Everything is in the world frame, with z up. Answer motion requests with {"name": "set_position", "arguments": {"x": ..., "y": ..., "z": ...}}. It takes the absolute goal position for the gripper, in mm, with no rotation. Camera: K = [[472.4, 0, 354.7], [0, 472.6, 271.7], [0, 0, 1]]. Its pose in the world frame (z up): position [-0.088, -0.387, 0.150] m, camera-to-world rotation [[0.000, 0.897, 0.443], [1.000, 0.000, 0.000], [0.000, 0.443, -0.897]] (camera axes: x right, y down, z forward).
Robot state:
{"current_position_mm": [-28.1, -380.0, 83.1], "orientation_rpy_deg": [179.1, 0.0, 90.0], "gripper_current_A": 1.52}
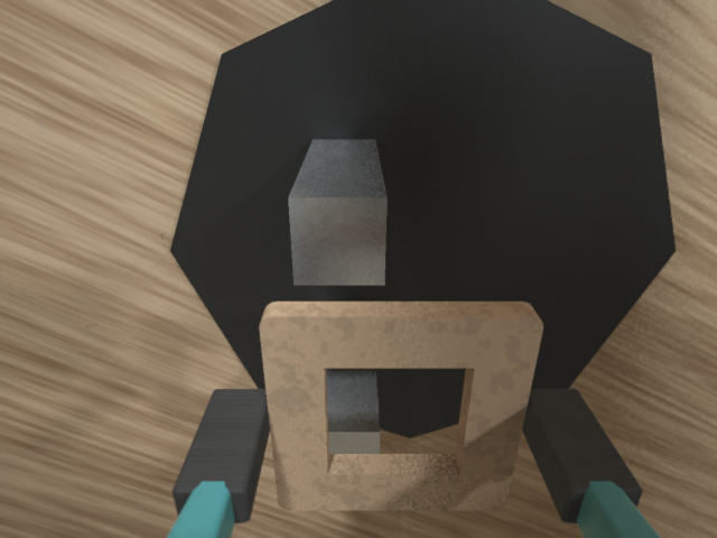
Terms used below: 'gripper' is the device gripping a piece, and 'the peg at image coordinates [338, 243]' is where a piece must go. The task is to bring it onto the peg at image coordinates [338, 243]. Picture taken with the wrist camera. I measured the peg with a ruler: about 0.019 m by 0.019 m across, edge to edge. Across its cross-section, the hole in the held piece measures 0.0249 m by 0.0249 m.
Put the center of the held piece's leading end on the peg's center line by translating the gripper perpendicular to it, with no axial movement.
{"name": "set_position", "arguments": {"x": -52.6, "y": -390.6, "z": 83.1}}
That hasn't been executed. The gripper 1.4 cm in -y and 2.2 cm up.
{"name": "set_position", "arguments": {"x": -28.1, "y": -394.0, "z": 105.1}}
